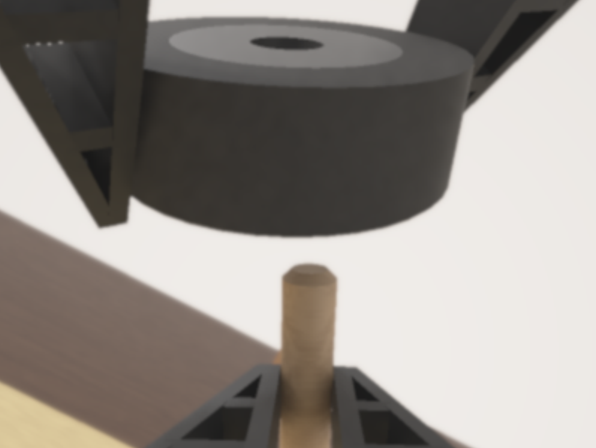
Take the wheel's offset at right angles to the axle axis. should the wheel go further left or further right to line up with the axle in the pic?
further right
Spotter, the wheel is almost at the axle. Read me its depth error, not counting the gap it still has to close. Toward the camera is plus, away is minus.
-3 mm
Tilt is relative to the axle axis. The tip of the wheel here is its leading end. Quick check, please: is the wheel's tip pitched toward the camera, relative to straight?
No
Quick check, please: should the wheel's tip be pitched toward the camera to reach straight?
Yes
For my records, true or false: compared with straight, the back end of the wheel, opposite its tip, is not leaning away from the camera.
True
